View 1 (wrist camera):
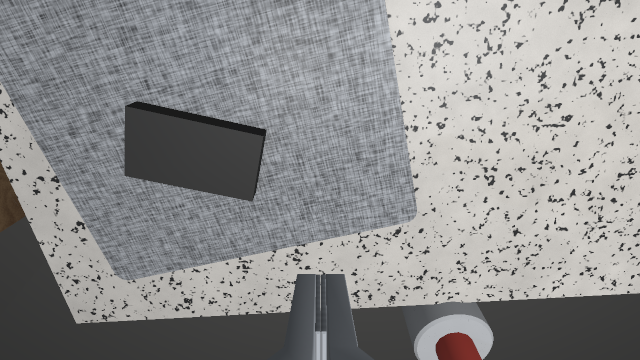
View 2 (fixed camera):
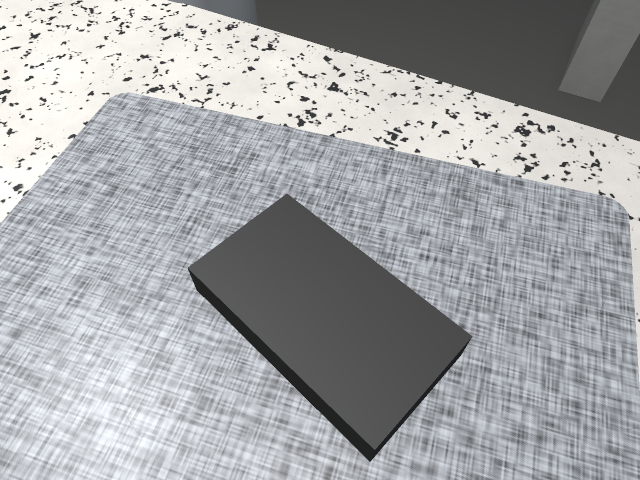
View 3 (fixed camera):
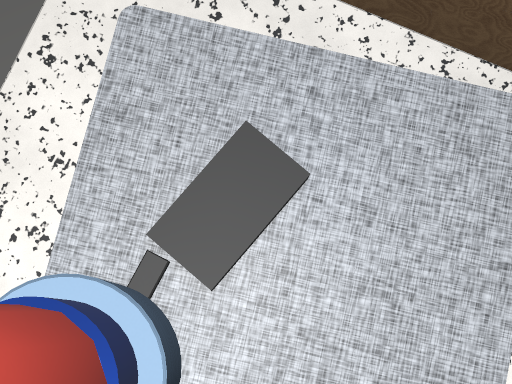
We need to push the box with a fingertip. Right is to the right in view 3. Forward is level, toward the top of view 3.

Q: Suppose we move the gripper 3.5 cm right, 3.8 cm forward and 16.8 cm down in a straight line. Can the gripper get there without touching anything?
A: Yes
